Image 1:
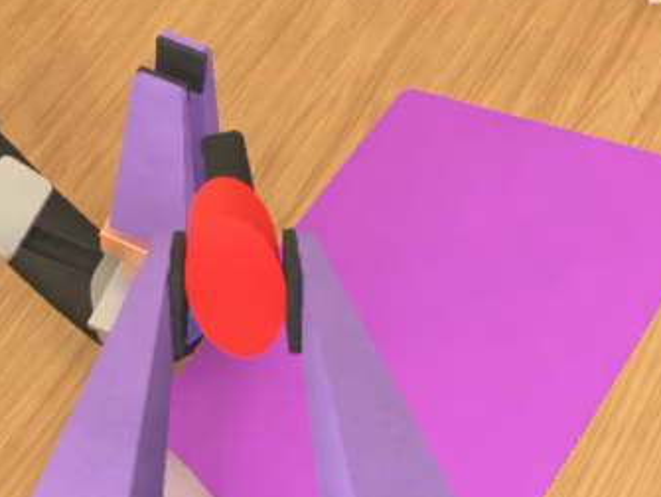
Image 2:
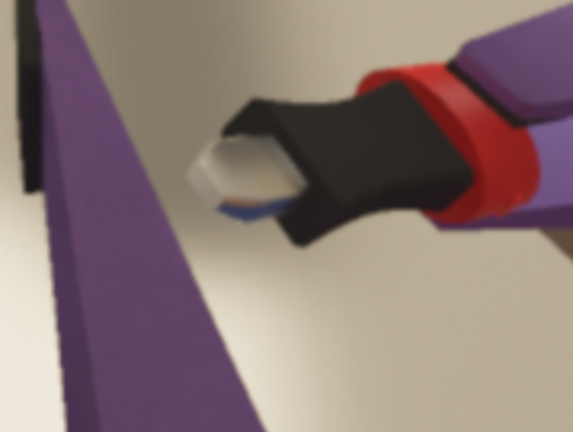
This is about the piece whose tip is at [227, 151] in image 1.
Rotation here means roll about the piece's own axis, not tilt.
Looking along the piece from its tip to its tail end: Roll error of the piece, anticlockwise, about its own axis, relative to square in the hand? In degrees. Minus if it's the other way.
-10
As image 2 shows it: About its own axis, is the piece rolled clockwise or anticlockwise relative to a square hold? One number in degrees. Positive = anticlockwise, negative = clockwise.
-10
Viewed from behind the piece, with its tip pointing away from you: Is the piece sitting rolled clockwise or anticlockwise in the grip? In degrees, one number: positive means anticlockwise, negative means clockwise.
10
